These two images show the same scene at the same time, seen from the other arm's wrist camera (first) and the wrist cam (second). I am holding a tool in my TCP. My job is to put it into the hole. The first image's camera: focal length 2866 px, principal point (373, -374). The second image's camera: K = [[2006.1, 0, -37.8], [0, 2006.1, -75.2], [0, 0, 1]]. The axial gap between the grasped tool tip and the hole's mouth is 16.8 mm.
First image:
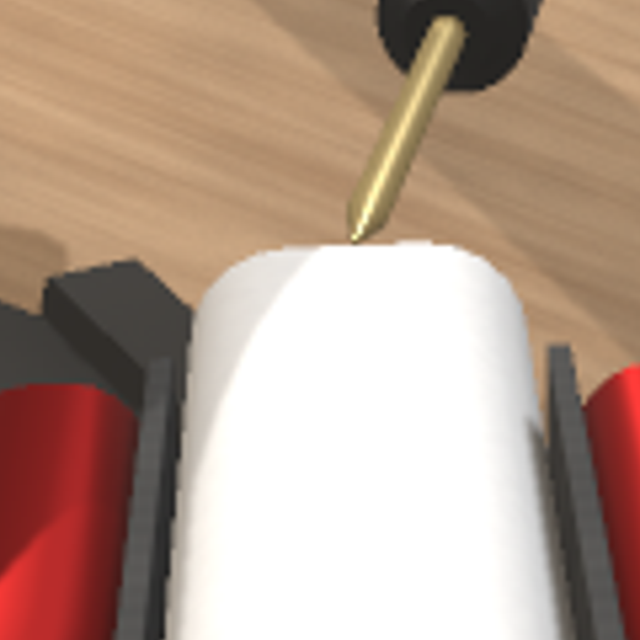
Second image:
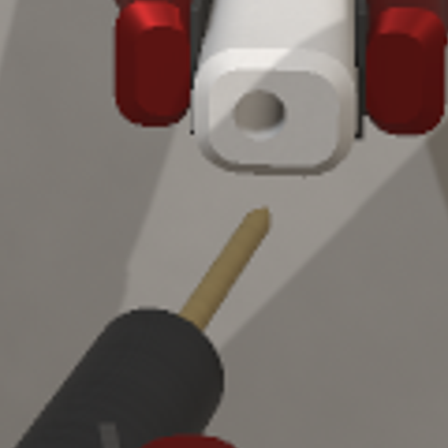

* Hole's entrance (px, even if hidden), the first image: (386, 352)
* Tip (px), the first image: (354, 242)
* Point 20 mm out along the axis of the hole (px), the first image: (376, 170)
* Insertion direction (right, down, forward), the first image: [0.02, 0.22, -0.97]
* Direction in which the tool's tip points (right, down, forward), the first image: [-0.18, 0.22, -0.96]
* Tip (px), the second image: (267, 208)
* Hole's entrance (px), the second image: (259, 115)
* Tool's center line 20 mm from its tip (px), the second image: (203, 303)
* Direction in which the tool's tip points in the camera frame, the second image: [0.38, -0.23, 0.90]
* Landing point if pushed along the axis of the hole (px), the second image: (273, 141)
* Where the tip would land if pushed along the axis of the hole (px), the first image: (359, 403)
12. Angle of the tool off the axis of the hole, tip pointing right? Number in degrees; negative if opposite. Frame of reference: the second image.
+12
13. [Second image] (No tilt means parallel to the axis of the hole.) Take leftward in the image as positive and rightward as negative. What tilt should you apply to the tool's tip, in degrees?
12°
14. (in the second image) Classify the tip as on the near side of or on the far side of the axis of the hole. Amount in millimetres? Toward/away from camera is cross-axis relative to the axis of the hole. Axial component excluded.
2.3 mm to the far side
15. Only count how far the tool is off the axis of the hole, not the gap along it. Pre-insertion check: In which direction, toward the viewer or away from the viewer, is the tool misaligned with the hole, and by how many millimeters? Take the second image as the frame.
Away from the viewer, 2.3 mm
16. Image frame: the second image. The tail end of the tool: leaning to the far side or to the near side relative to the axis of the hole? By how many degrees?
1° to the far side
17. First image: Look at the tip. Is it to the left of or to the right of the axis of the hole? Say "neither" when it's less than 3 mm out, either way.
neither
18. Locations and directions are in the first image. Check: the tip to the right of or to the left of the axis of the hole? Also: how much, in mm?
1.3 mm left
